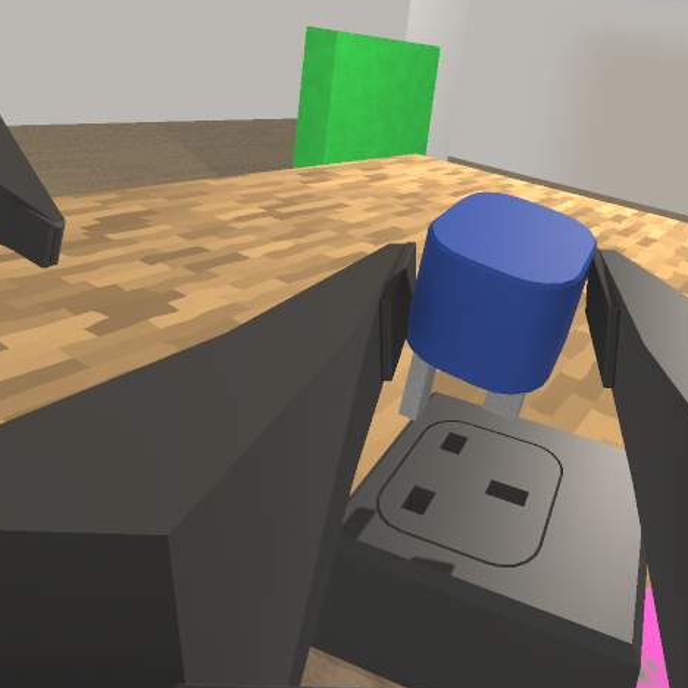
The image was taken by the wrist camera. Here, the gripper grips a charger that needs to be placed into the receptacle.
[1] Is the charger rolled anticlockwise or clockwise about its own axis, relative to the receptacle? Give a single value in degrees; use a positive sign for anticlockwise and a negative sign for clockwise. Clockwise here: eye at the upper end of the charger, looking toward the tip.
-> -1
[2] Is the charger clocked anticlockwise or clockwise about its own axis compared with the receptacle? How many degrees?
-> Clockwise, 1°
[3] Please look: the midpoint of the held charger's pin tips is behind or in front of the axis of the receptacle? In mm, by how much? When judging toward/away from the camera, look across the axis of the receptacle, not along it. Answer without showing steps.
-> Behind, 4.0 mm
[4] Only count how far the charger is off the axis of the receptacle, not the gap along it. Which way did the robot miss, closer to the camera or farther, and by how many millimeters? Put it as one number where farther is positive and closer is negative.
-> +4.0 mm
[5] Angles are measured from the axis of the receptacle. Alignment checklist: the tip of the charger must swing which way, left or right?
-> right
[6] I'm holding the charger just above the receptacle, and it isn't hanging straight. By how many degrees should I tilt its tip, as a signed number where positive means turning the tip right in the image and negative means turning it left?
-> 6°
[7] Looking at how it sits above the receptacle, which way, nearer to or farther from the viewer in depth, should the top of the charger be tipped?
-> Away from the viewer
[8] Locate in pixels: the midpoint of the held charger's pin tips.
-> (470, 398)
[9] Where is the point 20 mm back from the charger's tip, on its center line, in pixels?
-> (491, 326)
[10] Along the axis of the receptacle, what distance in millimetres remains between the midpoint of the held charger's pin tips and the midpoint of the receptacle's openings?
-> 17.9 mm
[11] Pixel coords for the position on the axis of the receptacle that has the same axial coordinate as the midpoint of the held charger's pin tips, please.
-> (487, 411)
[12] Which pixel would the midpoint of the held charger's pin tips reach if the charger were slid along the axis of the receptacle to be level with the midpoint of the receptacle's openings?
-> (459, 467)
